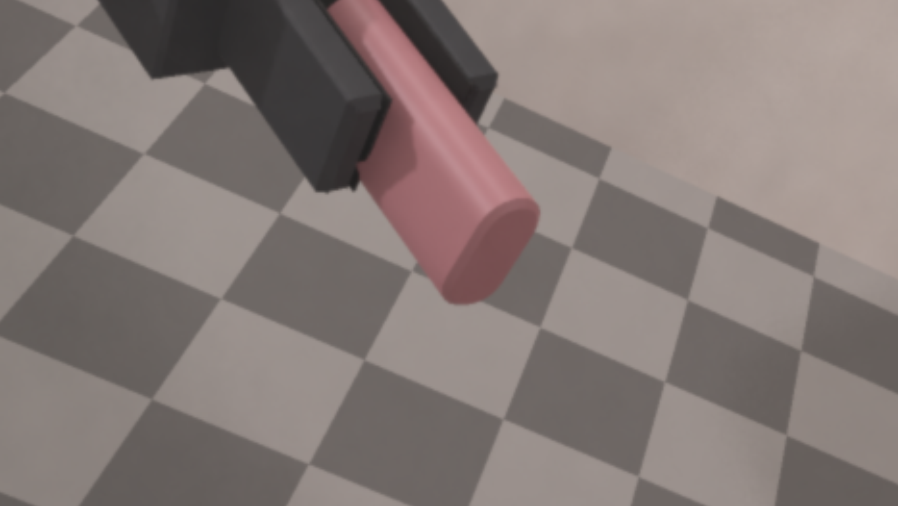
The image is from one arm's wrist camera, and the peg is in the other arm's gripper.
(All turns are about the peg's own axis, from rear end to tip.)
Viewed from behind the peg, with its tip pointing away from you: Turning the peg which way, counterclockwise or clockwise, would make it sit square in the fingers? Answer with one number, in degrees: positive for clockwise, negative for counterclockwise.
14.9

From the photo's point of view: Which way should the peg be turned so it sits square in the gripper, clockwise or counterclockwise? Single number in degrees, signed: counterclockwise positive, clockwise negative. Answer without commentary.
14.9

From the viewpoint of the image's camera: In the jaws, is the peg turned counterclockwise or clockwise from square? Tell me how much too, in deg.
Clockwise, 14.9°

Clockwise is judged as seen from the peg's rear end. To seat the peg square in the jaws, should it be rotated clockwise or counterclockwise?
Clockwise
